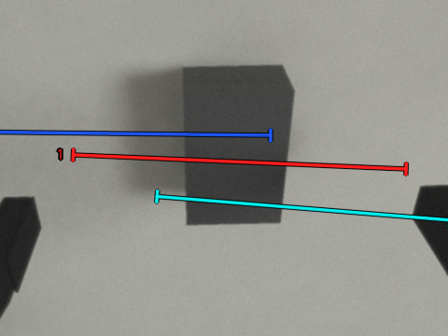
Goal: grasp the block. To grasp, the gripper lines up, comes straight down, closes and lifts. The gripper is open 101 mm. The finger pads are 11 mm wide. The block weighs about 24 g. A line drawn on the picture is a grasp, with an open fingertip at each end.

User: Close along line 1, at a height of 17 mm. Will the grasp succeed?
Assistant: Yes
